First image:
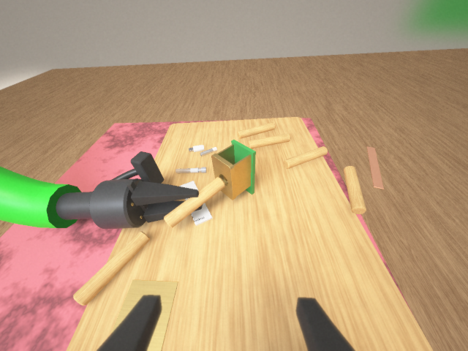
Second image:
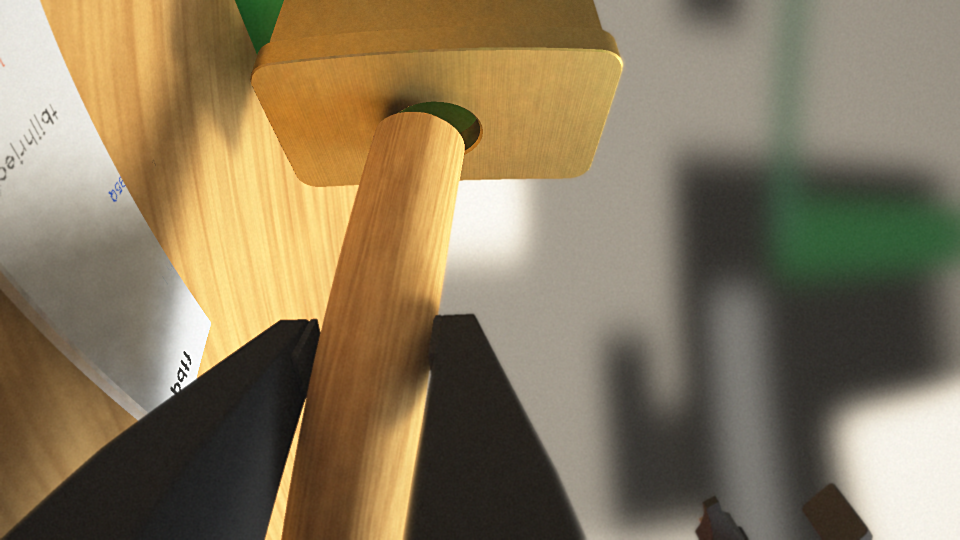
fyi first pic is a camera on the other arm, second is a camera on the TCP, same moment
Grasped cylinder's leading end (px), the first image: [221, 181]
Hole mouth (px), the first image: [223, 179]
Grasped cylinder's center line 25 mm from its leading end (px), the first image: [210, 190]
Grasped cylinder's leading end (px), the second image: [420, 137]
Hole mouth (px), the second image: [435, 133]
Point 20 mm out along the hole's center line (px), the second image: [434, 204]
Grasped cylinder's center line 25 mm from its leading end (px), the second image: [400, 227]
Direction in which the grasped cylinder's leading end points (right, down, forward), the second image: [0.11, -0.88, 0.46]
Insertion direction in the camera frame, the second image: [-0.04, -0.91, 0.41]
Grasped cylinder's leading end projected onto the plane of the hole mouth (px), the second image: [420, 128]
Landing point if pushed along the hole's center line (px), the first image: [223, 180]
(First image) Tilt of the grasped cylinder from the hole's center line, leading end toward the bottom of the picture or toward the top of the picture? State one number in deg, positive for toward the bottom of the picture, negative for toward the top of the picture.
-3
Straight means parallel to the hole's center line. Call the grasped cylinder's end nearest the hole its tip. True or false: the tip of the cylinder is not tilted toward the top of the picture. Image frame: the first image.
False
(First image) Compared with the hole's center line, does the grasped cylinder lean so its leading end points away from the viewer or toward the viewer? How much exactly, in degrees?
9 degrees toward
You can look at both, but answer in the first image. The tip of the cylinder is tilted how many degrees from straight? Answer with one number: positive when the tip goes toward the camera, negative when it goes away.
+9°
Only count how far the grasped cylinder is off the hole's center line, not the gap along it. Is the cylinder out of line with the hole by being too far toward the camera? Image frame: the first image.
No
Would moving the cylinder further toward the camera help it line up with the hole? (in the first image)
Yes
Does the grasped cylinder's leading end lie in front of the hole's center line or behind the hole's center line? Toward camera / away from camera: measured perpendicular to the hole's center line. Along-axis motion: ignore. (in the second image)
In front
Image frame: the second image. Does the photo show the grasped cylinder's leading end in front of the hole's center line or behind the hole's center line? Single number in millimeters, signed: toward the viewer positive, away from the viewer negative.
1.8
